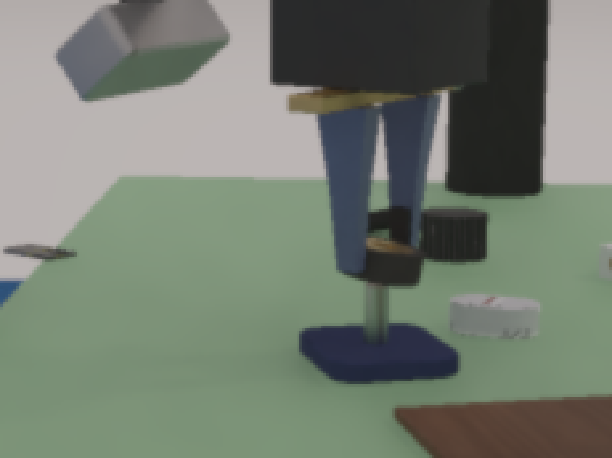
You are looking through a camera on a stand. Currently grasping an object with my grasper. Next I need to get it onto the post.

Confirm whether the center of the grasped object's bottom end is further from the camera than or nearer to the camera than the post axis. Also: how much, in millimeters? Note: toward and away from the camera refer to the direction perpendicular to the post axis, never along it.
Can't tell exactly from this view: probably between 4 mm nearer and 17 mm further. A closer look or another angle would help.
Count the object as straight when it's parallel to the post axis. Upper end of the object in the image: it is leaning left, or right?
right
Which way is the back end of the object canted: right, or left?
It's canted right.
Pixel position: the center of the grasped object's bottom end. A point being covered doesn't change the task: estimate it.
[377, 276]
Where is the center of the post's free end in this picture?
[377, 284]
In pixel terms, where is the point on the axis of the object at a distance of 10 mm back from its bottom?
[382, 251]
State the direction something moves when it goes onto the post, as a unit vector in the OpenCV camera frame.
[-0.03, 0.98, 0.19]
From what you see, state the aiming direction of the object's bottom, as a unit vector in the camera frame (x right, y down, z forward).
[-0.19, 0.96, 0.18]
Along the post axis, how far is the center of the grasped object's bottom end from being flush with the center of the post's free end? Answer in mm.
3 mm
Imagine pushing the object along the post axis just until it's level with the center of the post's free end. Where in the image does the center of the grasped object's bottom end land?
[377, 284]
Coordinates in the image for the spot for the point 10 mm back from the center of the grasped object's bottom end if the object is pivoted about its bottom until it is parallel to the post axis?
[378, 250]
